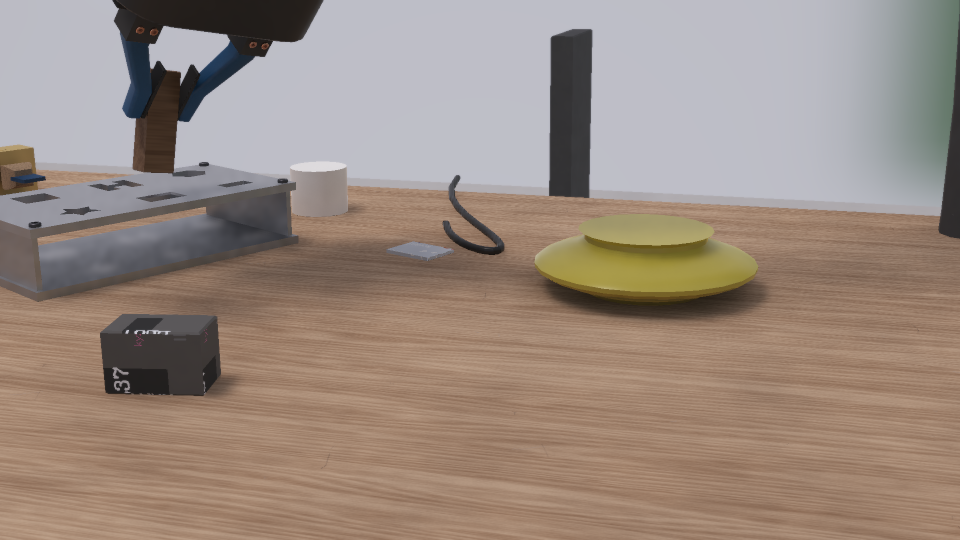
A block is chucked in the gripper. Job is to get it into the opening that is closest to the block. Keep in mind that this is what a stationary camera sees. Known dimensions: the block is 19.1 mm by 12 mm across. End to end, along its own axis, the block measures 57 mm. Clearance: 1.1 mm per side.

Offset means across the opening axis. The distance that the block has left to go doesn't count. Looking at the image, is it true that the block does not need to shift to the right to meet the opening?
No
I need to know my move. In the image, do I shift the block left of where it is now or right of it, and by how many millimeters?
Right of it, 3 mm
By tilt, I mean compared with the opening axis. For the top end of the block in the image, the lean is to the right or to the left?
right
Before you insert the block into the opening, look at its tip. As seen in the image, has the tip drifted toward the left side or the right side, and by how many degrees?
The left side, 8.3 degrees
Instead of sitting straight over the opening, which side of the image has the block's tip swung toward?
Left
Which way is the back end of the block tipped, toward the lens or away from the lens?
Away from the lens
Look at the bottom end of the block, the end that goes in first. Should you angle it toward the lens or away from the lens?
away
